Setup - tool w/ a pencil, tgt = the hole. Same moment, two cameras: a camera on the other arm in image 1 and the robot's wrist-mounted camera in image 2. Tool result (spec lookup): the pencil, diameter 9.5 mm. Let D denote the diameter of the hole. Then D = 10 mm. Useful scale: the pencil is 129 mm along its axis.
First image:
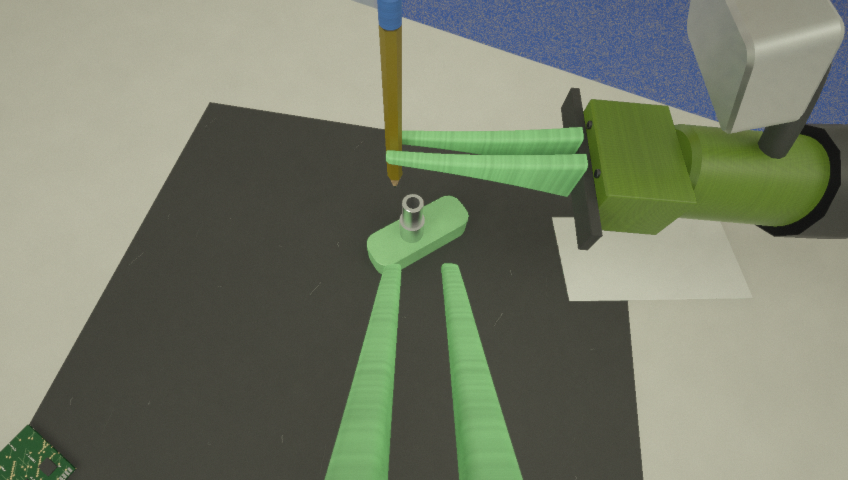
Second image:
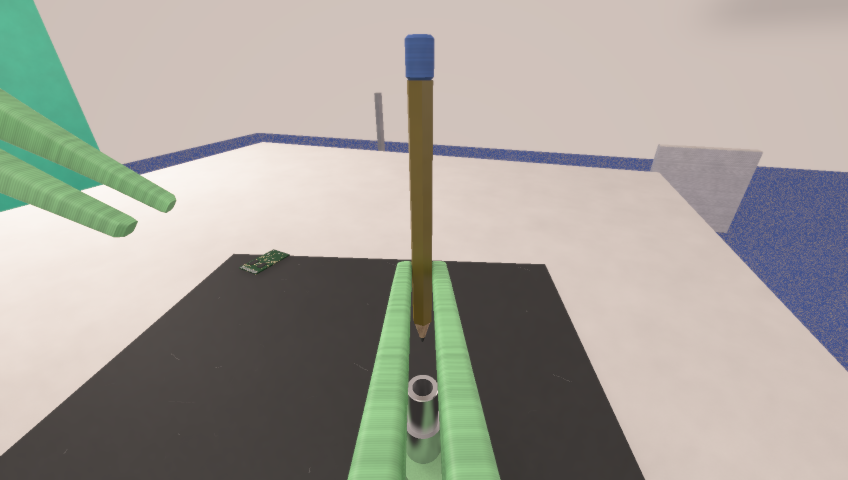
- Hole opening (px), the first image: [413, 202]
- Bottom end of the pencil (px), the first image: [395, 187]
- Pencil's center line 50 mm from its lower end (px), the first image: [393, 136]
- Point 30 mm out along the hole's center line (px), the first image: [414, 178]
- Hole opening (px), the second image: [422, 387]
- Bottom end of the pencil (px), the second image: [422, 341]
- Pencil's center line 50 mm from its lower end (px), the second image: [421, 252]
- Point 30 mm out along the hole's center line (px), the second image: [422, 340]
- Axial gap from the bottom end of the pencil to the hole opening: 17.5 mm
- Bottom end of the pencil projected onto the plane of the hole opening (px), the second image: [422, 366]
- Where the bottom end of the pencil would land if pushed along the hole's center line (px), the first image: [395, 201]
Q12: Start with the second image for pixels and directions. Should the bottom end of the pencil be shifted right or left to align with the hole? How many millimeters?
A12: Left, 0.1 mm
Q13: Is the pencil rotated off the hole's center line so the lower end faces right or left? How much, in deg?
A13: 0°
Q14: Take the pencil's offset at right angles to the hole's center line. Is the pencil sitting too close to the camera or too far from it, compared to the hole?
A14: Too far
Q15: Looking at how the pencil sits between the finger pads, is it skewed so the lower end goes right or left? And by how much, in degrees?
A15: 0°
